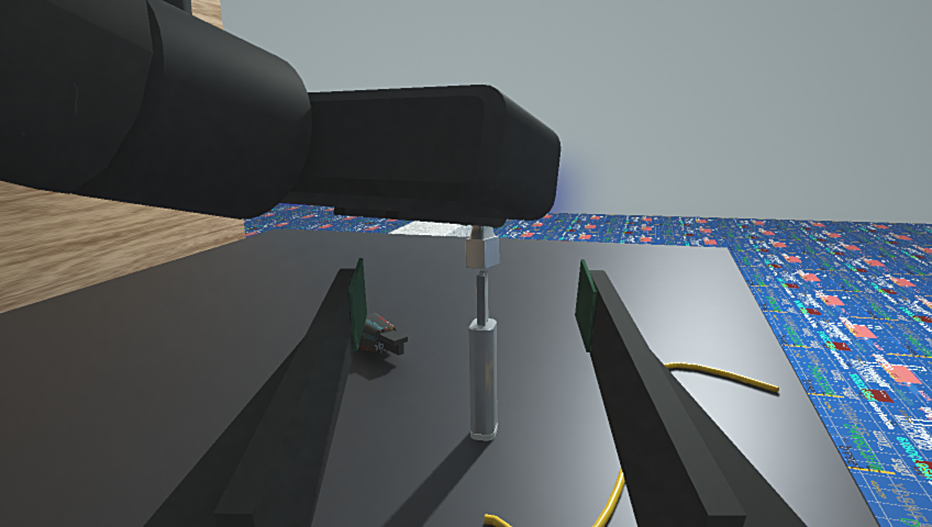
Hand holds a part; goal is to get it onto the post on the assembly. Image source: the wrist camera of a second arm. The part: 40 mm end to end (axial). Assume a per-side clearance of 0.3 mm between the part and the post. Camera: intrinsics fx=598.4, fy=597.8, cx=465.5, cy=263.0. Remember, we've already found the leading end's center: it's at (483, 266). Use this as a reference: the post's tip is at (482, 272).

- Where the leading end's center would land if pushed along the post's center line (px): (483, 270)

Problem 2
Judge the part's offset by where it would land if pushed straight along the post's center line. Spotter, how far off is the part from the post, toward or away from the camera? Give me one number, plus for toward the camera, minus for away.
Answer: -3.8 mm

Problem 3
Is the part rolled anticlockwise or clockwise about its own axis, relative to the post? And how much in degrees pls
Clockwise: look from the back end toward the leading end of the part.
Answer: Clockwise, 16.3°

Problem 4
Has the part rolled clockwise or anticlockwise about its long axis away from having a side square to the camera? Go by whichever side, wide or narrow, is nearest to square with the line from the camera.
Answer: Clockwise
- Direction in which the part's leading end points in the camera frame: [0.03, 0.99, 0.16]

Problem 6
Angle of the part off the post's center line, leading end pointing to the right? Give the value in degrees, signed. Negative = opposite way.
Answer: 0.9

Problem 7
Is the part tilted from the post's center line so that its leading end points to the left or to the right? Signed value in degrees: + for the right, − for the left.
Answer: 0.9
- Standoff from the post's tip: 2.0 mm
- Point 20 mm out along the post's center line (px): (481, 230)

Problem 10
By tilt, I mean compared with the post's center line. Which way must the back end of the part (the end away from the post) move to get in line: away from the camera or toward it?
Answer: Toward it

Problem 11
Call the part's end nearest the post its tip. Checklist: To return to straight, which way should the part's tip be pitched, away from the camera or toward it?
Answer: The tip should be pitched 4.6° away from the camera.
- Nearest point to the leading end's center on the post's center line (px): (482, 268)
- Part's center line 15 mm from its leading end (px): (482, 234)
